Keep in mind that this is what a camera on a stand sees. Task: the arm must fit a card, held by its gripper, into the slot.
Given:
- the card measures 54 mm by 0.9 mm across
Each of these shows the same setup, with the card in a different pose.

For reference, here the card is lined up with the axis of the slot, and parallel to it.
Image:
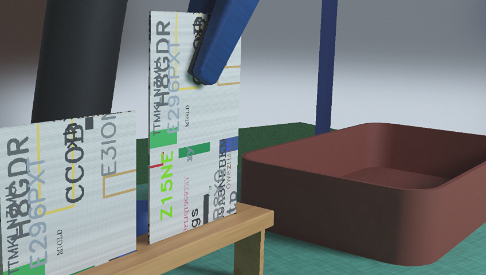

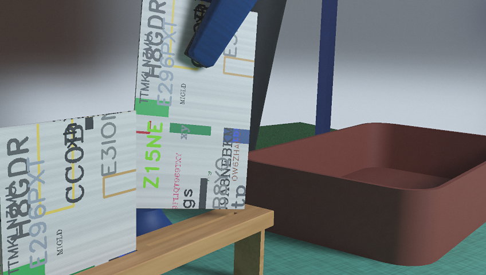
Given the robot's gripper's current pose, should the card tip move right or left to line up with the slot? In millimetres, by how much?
2.9 mm right

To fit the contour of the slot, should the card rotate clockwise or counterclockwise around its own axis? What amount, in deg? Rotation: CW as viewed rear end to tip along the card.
22° counterclockwise

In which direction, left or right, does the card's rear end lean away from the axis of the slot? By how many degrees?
3° right

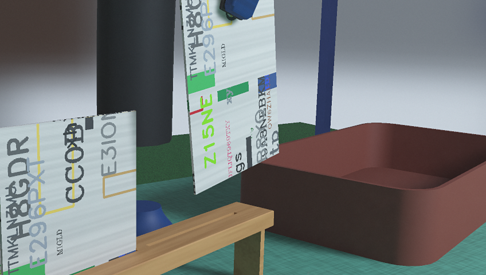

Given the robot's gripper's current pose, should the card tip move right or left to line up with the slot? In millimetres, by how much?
17.2 mm left

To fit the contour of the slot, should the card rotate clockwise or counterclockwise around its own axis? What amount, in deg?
0°

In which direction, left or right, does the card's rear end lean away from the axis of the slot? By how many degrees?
5° left

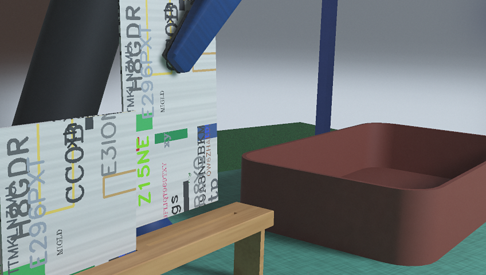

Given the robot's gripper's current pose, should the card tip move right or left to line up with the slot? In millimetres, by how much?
8.0 mm right

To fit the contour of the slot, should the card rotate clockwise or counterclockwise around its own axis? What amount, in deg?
0°

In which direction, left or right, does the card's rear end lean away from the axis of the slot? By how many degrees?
2° left

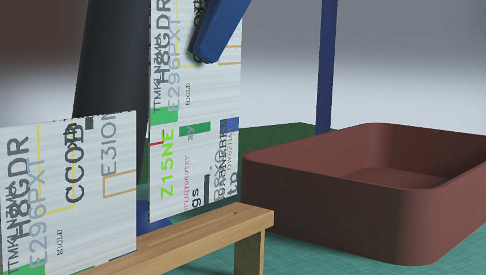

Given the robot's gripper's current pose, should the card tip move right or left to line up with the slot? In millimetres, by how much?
0.1 mm left

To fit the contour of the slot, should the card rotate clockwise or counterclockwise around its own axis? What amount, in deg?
0°

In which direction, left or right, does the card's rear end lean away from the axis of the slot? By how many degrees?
0°

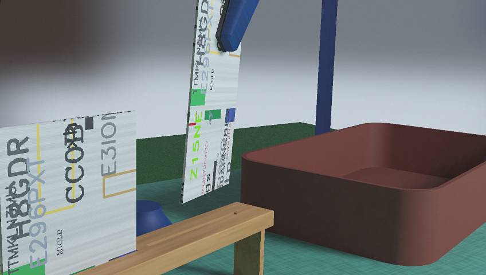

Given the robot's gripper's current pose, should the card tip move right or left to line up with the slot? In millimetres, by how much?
4.5 mm left

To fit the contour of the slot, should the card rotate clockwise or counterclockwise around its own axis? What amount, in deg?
18° clockwise

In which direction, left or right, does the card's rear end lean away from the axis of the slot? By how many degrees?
3° right

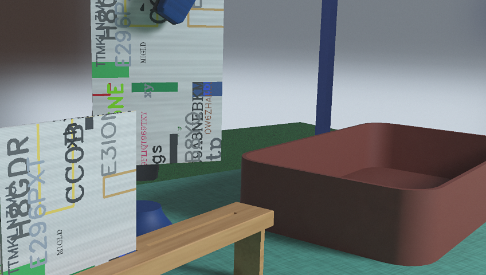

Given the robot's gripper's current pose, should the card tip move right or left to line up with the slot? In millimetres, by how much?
15.3 mm right

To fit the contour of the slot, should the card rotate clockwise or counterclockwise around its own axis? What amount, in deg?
35° counterclockwise

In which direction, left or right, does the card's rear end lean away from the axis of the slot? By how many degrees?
0°

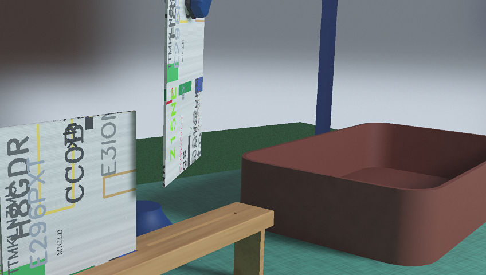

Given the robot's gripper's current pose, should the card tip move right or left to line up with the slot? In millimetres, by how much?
5.1 mm right

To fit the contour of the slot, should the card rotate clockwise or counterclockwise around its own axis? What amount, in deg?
27° clockwise

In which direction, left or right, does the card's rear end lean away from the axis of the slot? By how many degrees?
0°
